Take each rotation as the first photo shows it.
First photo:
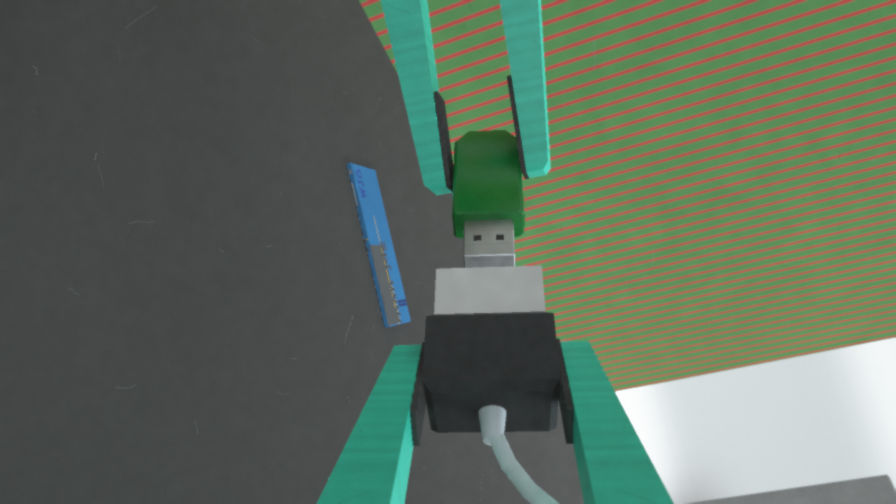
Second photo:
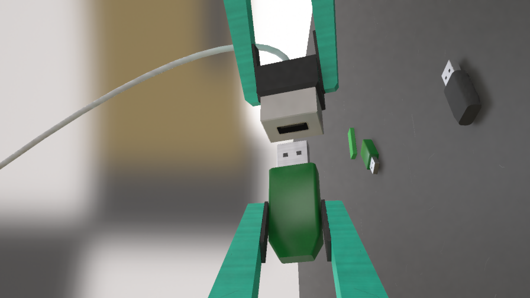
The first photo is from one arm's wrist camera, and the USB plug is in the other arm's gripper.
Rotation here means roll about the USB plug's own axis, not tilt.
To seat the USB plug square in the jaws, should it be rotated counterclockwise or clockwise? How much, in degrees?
11° counterclockwise
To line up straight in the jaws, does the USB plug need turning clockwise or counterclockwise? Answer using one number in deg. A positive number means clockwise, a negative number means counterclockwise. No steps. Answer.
-11
